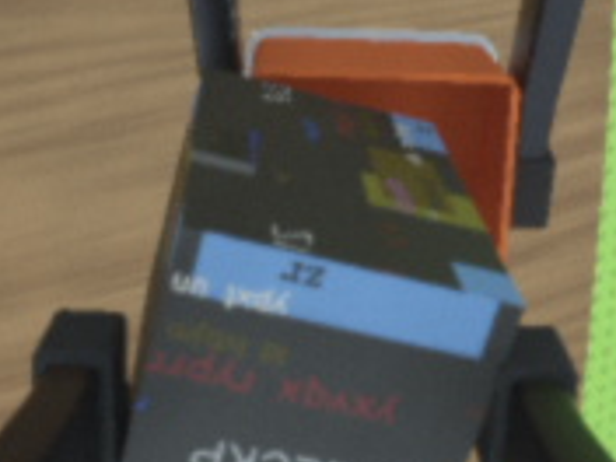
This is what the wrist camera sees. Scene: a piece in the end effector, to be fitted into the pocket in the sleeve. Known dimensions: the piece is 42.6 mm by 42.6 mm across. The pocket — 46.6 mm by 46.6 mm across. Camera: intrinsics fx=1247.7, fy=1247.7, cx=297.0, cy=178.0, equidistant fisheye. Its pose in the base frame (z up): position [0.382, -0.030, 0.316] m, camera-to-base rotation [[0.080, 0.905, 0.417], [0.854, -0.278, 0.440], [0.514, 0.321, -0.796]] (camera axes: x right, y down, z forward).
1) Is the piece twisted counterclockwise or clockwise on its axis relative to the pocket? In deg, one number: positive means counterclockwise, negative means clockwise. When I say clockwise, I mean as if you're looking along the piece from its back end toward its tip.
-13

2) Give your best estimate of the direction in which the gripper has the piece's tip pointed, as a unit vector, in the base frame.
[0.10, 0.47, -0.88]

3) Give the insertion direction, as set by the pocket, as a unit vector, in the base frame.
[0.14, 0.49, -0.86]

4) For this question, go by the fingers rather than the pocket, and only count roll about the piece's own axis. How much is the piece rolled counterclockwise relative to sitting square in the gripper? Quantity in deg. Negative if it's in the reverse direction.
-13

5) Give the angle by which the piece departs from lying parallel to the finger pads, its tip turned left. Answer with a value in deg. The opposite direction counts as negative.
3

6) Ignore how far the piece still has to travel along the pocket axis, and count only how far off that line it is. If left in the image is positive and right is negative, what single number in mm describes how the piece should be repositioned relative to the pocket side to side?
-16.8 mm

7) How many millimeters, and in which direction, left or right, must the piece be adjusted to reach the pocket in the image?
16.8 mm, right

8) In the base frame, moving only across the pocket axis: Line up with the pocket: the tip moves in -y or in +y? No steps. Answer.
+y

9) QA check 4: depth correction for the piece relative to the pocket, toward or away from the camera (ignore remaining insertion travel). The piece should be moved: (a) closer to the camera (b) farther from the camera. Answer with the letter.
b

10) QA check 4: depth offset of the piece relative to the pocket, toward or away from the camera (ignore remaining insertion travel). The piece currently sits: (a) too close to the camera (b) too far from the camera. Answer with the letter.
a

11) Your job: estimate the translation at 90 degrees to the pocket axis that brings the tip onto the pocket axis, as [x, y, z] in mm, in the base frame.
[1.9, 14.5, 8.6]

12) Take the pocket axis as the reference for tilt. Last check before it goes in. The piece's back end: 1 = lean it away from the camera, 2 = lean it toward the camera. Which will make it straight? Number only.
2

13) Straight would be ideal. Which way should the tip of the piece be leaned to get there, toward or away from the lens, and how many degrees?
Away from the lens, 2°

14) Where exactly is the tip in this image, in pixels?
[287, 203]

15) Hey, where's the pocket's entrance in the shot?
[379, 202]

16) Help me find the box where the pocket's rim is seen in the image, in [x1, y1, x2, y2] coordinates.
[250, 75, 512, 320]

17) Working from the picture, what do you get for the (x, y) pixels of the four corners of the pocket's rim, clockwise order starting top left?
[256, 75], [512, 83], [492, 320], [250, 315]

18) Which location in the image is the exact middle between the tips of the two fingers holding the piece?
[303, 383]

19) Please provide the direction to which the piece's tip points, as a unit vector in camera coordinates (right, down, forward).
[-0.04, -0.32, 0.95]

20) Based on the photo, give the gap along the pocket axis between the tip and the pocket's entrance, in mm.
2.2 mm

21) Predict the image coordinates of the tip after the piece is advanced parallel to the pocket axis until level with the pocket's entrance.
[287, 200]
